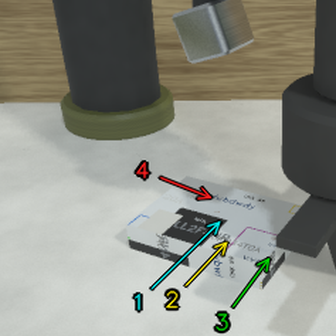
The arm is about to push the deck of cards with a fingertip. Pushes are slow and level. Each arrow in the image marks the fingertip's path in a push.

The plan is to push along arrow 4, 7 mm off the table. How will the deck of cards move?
It slides, and turns clockwise by about 10° (seen from above).

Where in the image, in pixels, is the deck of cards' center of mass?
(220, 227)

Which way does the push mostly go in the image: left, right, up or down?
right

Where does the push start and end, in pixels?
From (160, 177) to (210, 197)
